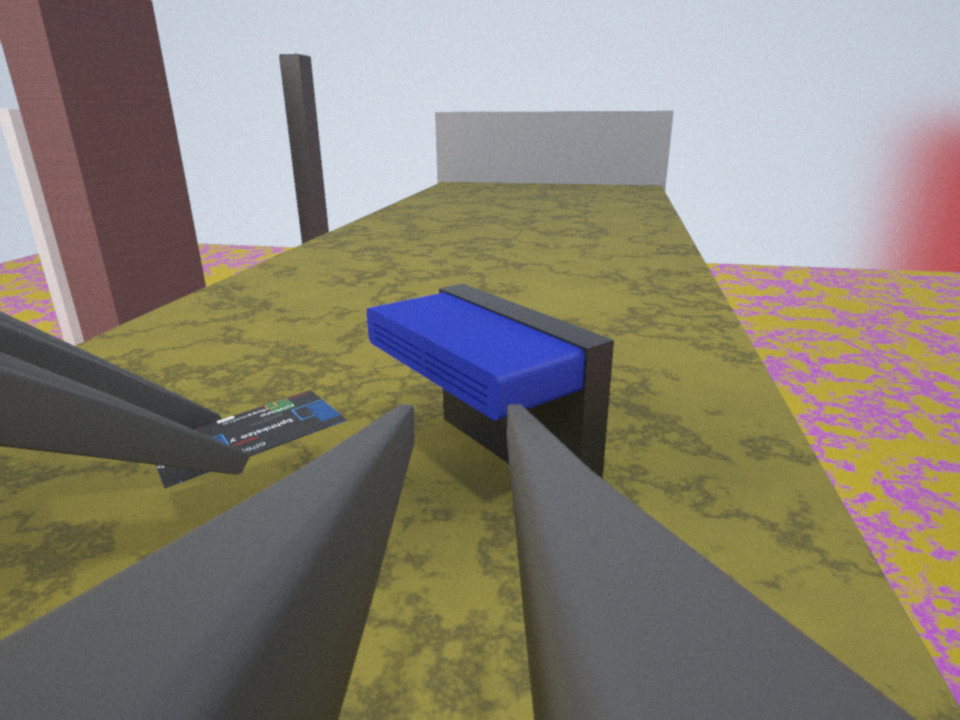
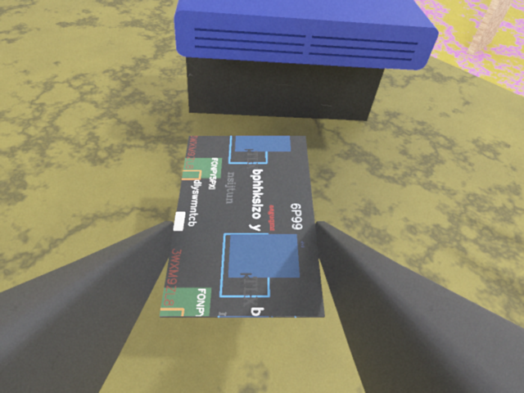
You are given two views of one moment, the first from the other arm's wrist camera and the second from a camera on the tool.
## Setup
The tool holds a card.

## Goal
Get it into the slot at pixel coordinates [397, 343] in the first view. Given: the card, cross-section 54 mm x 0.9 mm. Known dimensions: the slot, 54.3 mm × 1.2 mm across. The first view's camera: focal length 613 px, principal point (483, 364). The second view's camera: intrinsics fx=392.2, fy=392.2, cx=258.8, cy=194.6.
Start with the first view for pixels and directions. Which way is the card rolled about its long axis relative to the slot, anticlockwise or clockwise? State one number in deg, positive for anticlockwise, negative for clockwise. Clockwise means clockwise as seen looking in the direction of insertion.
5
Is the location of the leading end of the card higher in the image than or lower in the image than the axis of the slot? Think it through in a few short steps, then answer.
Tip at (327, 404), slot at (397, 343)
Gap along the axis ≈ 43.8 mm
Pushed straight in, it lands at (399, 383)
Its miss has a component of 38.7 px toward the bottom of the picture
Scale that way ≈ 1.75 px/mm
Offset = 38.7 / 1.75 = 22.1 mm
Answer: lower
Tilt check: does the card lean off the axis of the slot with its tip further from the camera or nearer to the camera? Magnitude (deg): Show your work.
If it were straight, the card would be seen about 72° from end-on
It's seen about 76° from end-on
Its rear end leans 76 - 72 = 4° further from the camera, so its tip points nearer to the camera
Answer: nearer, 4 deg
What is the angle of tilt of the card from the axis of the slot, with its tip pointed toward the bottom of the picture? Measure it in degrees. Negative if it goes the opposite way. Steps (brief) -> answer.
Tip at (327, 404)
50 mm back along its center line: (233, 437)
If it were straight, that would be at (232, 431)
The difference has a component of 6.3 px toward the bottom of the picture
At about 2.01 px/mm, that's 6.3 / 2.01 = 3.1 mm
Its rear end leans asin(3.1 / 50) = 4° that way, so its tip points toward the top of the picture
Answer: -4
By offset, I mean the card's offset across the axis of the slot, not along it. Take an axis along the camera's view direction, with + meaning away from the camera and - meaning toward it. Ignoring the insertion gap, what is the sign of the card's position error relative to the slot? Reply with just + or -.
+
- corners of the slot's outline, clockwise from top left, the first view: (375, 330), (420, 356), (421, 359), (375, 332)
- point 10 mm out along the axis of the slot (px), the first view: (381, 347)
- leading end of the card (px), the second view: (247, 136)
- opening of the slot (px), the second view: (250, 41)
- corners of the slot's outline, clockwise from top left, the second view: (196, 37), (302, 43), (301, 46), (196, 39)
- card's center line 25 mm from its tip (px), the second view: (246, 176)
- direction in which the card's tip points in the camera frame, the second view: [0.00, -0.78, 0.63]
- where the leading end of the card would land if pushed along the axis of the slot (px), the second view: (245, 85)
